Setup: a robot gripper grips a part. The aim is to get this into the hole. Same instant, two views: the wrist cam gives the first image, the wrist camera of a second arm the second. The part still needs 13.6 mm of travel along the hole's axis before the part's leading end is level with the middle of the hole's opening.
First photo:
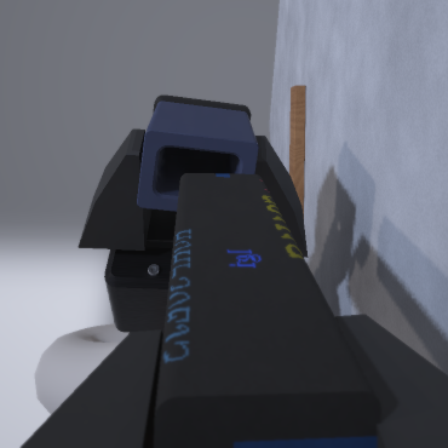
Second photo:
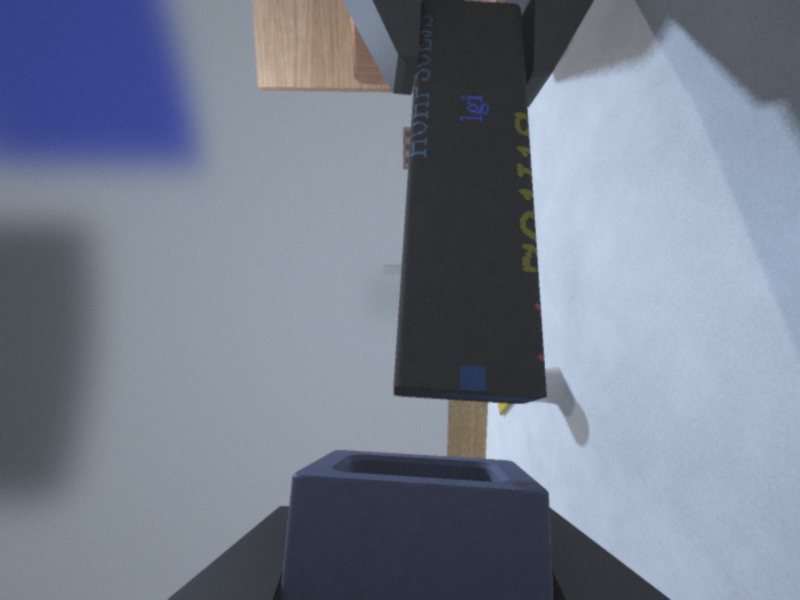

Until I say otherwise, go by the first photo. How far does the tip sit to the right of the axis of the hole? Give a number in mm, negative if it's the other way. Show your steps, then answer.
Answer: Tip at (221, 197), hole at (197, 175)
Gap along the axis ≈ 13.6 mm
Pushed straight in, it lands at (219, 182)
Its miss has a component of 21.9 px right
Scale that way ≈ 2.75 px/mm
Offset = 21.9 / 2.75 = 8.0 mm
Answer: +8.0
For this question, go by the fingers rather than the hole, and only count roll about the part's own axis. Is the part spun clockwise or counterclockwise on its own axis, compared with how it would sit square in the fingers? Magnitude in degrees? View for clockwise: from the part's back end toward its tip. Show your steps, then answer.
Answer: Across its tip, its midline runs from (179, 197) to (261, 198)
Square in the fingers, that would run from (179, 201) to (261, 194)
So it's rolled about 5° clockwise
Answer: clockwise, 5°
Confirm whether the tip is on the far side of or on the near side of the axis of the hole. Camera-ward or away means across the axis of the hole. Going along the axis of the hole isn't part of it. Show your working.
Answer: The first photo: tip at (221, 197), hole at (197, 175)
The second photo: tip at (464, 395), hole at (419, 466)
Let g be the gap along the axis, d the offset away from the first photo's camera, and s the offset to the right in the first photo
s ≈ 8.0 mm
In the first photo it looks 7.2 mm out along the axis: 0.37 g + 0.93 d - 0.06 s = 7.2
In the second photo it looks 13.1 mm out along the axis: 0.99 g - 0.16 d + 0.02 s = 13.1
Solving: g = 13.5 mm, d = 2.9 mm
Answer: far side
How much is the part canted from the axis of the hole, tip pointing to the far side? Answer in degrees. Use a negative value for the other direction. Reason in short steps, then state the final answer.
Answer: If it were straight, the part would be seen about 25° from end-on
It's seen about 18° from end-on
Its back end leans 25 - 18 = 7° to the near side, so its tip points to the far side
Answer: +7
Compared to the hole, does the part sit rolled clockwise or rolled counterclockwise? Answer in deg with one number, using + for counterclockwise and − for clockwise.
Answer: +5
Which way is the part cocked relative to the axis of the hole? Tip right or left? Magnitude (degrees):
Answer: left, 1°
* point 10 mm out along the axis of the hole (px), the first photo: (197, 186)
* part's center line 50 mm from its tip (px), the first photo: (233, 265)
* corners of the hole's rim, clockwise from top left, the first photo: (159, 146), (241, 156), (234, 203), (153, 194)
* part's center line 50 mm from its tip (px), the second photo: (465, 183)
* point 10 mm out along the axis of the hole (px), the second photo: (421, 412)
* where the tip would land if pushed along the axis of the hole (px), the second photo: (463, 470)
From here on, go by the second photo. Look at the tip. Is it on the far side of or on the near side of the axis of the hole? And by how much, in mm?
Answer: near side, 1.4 mm
